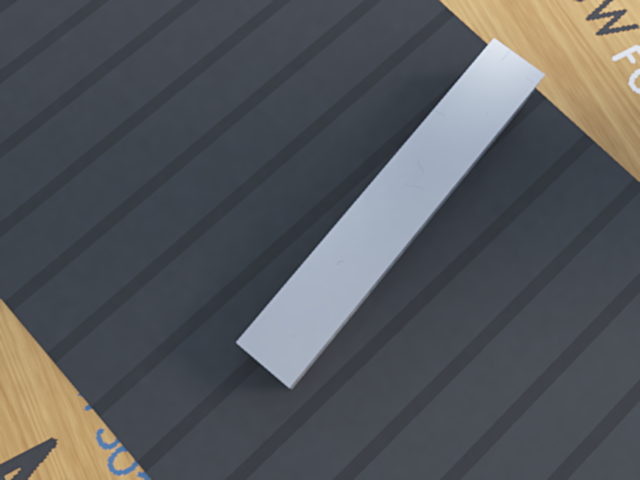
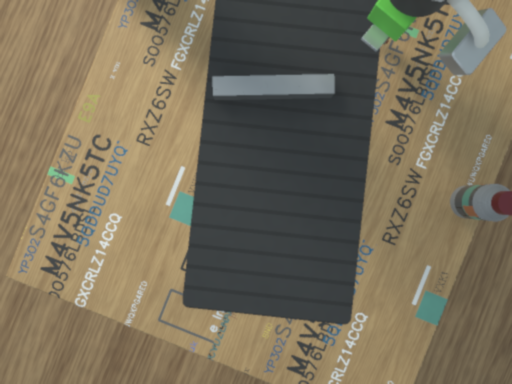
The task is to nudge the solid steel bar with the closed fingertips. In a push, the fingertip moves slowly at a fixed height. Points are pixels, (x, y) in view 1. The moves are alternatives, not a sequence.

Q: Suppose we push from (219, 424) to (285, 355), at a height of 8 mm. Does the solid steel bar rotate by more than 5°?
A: No.

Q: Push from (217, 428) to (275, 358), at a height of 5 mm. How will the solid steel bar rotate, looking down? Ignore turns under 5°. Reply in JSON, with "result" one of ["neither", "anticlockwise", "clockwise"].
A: {"result": "neither"}

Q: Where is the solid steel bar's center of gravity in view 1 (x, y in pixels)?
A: (394, 212)
